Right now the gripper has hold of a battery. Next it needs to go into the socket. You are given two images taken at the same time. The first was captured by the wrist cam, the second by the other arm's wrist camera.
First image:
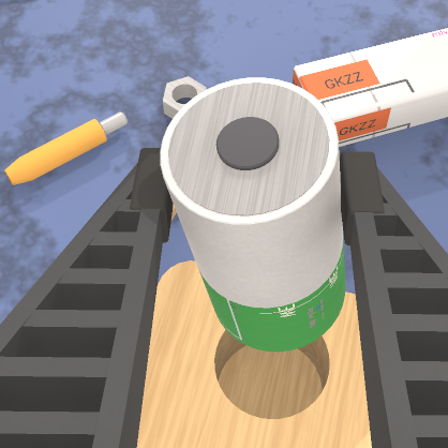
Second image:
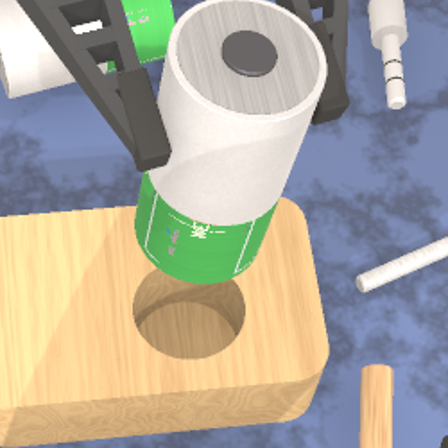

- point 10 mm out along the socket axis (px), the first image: [273, 348]
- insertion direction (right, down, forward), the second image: [-0.02, 0.35, 0.94]
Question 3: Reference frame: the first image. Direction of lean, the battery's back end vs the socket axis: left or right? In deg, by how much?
left, 7 degrees
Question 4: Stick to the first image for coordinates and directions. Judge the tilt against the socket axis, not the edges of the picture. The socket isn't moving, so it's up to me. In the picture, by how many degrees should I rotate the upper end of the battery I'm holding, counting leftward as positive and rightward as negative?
-7°
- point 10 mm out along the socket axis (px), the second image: [190, 292]
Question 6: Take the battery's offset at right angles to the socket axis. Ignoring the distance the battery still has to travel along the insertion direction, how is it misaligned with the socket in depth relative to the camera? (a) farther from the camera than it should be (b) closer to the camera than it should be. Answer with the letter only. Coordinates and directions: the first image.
a
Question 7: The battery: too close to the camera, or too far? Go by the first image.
Too far
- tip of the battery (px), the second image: [198, 229]
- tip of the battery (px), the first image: [278, 288]
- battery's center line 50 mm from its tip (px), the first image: [255, 177]
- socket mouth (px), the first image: [272, 361]
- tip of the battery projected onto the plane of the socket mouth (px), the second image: [190, 313]
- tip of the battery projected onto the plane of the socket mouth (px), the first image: [272, 355]
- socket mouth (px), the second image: [189, 308]
